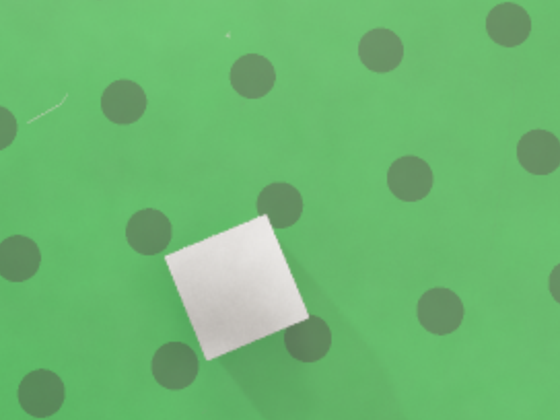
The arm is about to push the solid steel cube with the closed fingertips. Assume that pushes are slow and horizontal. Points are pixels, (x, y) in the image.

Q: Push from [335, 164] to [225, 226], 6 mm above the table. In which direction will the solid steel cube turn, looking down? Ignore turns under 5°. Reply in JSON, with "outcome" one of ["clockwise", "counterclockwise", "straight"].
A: {"outcome": "counterclockwise"}
